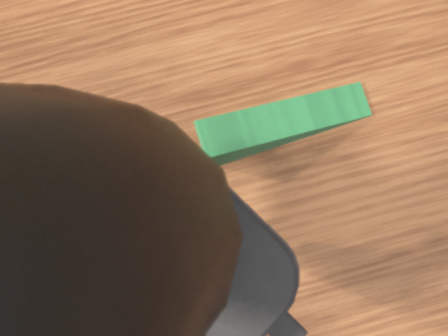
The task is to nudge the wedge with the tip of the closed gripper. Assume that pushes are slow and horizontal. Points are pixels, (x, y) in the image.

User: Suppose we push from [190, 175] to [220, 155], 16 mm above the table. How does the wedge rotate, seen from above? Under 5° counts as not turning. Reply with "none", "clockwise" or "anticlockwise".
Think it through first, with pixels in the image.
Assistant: In the image, it goes mostly right.
The center of mass is at [264, 128].
The push's line passes through the center of mass.
Pushing right, through the center of mass, slides it with almost no turn.
Answer: none
